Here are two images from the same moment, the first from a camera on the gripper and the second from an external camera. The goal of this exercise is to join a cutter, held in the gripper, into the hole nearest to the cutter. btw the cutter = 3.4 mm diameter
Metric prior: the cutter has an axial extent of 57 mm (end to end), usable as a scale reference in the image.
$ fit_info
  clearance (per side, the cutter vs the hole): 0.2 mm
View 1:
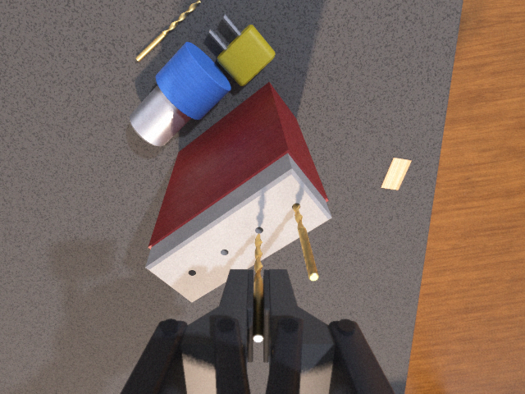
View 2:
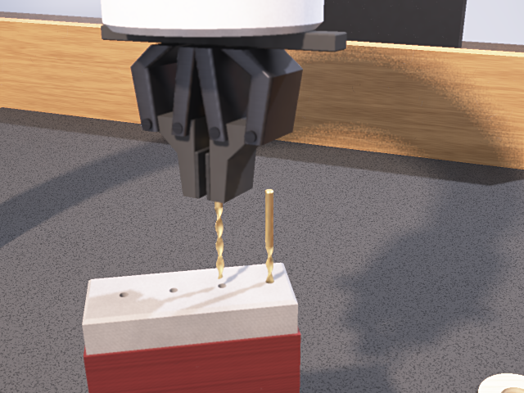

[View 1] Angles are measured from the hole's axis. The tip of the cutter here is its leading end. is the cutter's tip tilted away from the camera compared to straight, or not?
yes
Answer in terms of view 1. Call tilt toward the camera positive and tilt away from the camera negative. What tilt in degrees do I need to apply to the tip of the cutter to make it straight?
+6°
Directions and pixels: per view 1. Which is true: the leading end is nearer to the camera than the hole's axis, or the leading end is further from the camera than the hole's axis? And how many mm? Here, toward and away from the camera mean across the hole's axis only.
0 mm
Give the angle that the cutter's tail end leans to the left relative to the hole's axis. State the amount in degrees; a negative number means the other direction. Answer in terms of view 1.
3
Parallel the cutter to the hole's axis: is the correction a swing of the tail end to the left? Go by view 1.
no
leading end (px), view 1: (258, 236)
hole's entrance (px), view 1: (259, 230)
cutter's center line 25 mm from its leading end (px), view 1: (258, 271)
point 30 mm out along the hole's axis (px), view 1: (263, 277)
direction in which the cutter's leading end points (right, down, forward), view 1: [-0.01, -0.44, 0.90]
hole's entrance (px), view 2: (222, 285)
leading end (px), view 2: (220, 277)
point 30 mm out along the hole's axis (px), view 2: (219, 223)
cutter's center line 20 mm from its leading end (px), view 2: (219, 233)
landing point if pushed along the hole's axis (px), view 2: (220, 286)
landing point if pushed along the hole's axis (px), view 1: (258, 231)
